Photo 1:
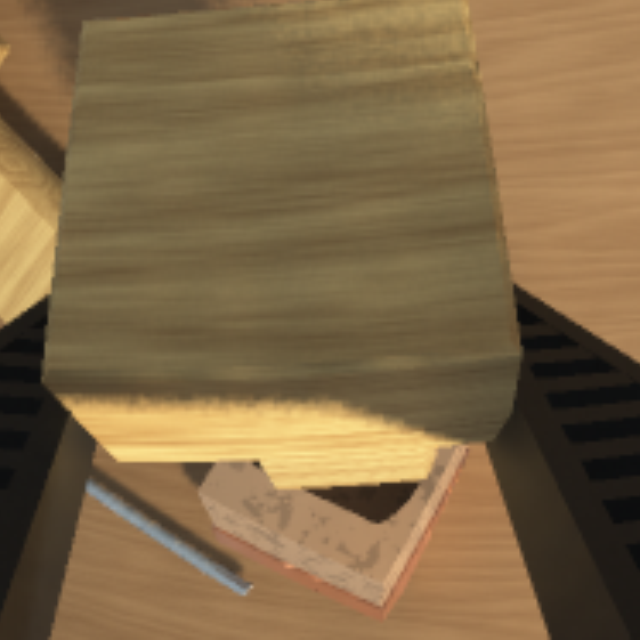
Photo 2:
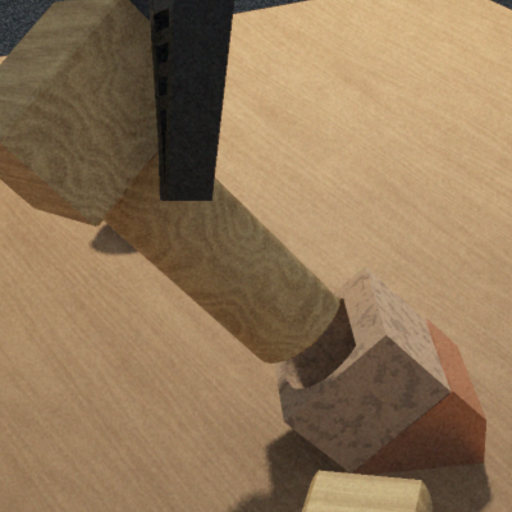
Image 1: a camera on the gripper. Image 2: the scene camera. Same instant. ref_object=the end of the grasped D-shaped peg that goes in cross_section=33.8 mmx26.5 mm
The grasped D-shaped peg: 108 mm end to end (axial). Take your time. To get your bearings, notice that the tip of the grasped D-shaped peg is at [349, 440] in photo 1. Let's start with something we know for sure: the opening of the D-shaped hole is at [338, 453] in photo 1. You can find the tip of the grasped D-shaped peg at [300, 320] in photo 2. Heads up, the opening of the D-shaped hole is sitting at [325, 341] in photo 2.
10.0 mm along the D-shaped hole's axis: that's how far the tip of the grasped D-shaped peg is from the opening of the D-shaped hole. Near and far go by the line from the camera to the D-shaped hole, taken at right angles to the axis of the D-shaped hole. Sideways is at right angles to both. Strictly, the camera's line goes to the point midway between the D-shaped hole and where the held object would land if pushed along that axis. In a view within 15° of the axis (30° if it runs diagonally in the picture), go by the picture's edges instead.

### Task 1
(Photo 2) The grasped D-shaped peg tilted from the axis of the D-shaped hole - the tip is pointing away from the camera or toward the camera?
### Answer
Away
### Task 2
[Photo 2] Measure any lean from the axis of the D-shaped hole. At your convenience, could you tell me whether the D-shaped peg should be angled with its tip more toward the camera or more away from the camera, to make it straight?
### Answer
Toward
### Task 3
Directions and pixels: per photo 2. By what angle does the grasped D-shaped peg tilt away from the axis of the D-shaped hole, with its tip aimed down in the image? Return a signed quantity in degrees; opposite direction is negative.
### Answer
3
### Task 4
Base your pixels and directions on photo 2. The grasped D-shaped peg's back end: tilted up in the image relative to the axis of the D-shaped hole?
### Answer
Yes
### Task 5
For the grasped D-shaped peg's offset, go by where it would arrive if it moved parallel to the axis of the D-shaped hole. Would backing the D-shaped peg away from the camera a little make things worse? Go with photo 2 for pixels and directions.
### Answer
Yes
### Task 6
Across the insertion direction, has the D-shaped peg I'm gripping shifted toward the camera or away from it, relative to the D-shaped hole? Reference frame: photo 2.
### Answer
It has shifted away from the camera.
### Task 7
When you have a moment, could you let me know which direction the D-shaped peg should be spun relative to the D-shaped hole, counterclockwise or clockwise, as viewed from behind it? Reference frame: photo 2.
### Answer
Clockwise
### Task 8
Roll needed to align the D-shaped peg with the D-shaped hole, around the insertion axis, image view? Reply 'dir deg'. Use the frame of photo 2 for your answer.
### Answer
cw 30
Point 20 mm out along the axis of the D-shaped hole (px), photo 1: [335, 422]
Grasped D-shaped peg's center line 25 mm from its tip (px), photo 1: [338, 402]
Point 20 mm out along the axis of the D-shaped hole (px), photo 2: [279, 302]
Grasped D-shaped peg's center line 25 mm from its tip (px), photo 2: [245, 268]
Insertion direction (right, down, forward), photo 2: [0.65, 0.56, 0.52]
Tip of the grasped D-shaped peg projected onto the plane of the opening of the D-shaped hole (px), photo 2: [322, 339]
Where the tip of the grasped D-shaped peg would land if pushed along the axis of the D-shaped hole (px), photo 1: [350, 455]
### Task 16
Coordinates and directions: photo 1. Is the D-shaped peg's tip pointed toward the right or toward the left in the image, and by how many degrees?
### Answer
Toward the right, 3°
